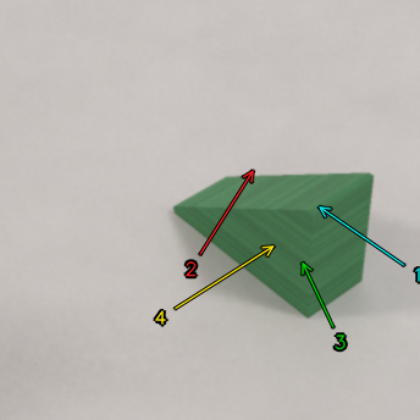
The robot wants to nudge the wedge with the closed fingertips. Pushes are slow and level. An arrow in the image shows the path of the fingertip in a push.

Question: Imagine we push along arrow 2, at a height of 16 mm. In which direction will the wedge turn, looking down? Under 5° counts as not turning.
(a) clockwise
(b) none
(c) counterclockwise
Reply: a
